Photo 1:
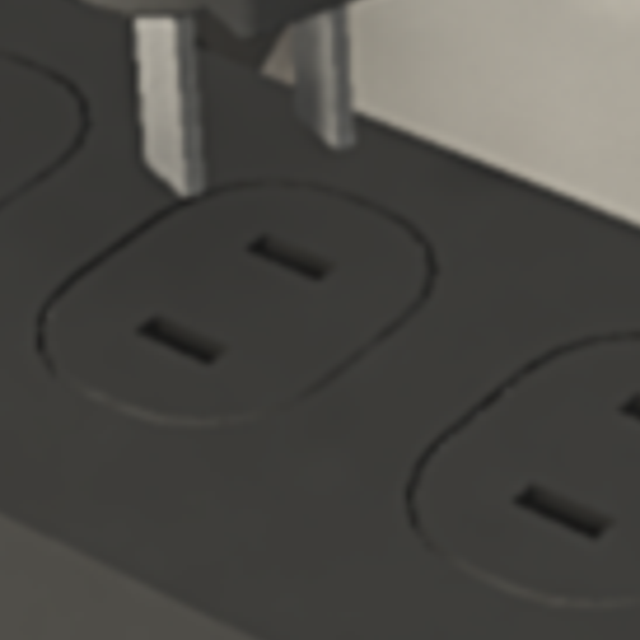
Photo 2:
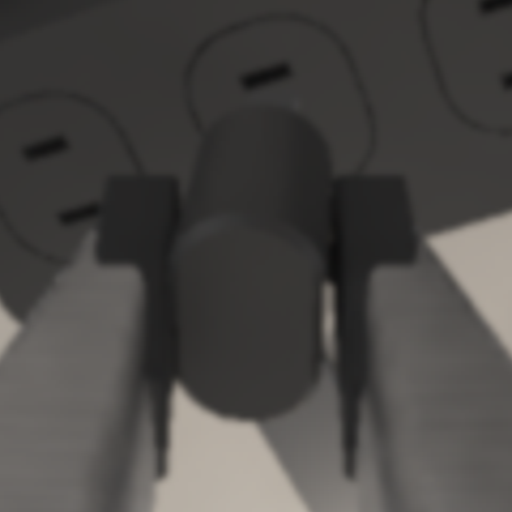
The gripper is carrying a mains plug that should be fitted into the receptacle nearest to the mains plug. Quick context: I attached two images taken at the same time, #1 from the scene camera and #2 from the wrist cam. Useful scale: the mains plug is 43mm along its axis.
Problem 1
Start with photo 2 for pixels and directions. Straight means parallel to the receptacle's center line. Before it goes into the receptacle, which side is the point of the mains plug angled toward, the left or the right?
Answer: It's angled toward the right.

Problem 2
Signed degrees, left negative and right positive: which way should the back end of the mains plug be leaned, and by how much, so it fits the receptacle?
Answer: +4°

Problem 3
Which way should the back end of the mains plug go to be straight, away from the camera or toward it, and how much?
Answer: Away from the camera, 3 degrees.

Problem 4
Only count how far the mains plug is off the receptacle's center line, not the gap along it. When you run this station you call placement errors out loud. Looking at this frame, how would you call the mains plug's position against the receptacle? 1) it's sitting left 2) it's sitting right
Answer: 1

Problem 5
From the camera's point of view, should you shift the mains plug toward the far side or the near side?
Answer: The far side

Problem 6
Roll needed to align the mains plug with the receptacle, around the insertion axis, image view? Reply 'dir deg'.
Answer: ccw 21

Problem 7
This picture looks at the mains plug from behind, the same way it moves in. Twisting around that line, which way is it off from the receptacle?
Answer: Clockwise.
